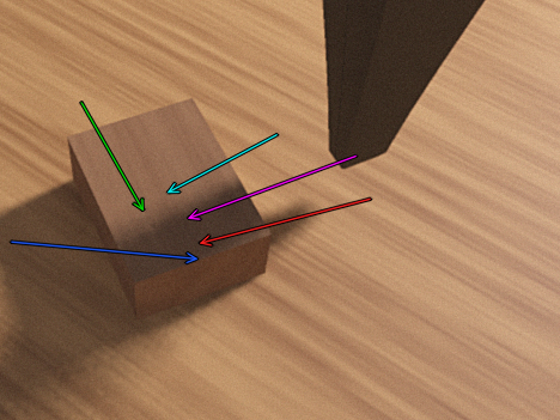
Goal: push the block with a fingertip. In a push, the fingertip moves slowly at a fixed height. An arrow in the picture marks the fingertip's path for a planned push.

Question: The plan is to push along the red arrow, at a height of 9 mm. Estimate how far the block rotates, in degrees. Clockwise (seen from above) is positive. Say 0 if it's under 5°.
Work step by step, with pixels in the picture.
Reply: The push goes from [370, 199] to [200, 242].
In the picture, it goes mostly left.
The center of mass is at [165, 204].
The push's line passes below the center of mass.
Pushing left, below the center of mass, turns it clockwise.
Answer: 30
